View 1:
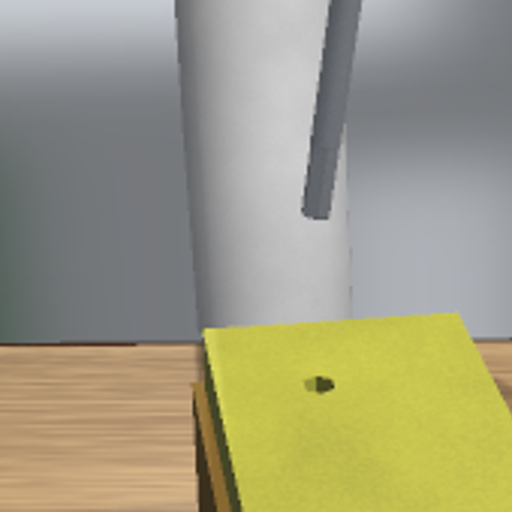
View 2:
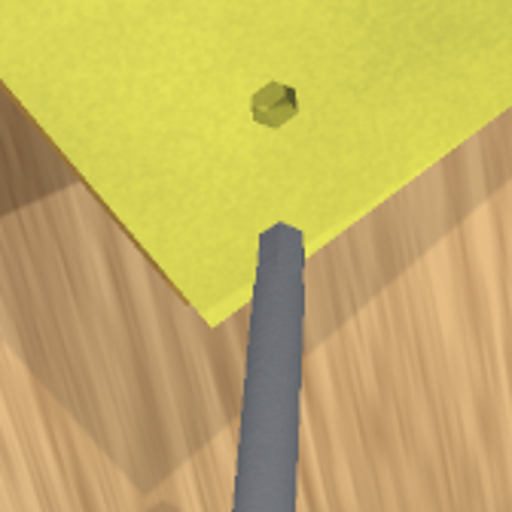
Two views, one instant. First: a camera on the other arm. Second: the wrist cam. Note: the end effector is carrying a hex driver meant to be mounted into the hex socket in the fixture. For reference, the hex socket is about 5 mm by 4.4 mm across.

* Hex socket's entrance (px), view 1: (319, 384)
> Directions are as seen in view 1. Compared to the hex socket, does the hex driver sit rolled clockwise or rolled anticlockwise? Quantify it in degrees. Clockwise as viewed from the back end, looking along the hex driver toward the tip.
Clockwise, 1°
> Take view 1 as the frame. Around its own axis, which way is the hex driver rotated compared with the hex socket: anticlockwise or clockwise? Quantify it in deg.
Clockwise, 1°
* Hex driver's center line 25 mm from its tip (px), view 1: (341, 32)
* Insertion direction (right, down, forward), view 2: [-0.16, -0.42, 0.89]
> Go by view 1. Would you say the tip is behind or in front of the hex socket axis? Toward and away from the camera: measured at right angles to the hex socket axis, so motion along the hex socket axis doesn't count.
Behind
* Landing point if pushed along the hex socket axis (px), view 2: (223, 142)
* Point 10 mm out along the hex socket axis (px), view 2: (299, 142)
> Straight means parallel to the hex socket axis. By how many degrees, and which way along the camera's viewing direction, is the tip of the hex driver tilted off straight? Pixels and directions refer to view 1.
13° toward the camera
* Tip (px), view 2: (282, 242)
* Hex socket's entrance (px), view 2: (274, 105)
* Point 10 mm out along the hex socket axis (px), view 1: (320, 326)
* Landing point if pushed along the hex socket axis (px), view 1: (312, 363)
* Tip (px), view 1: (315, 216)
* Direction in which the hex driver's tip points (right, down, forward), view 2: [0.09, -0.41, 0.91]
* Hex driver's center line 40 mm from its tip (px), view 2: (267, 463)
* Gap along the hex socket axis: 24.3 mm
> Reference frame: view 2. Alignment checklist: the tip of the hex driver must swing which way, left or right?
left
